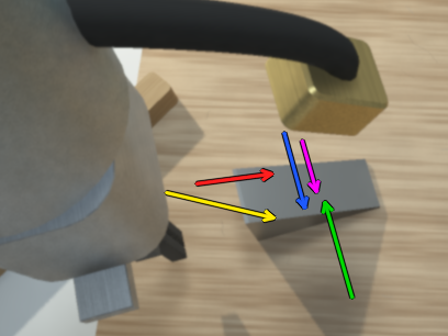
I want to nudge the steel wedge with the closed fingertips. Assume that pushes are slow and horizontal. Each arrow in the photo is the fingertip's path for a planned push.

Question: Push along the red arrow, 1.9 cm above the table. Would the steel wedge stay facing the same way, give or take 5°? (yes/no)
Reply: no
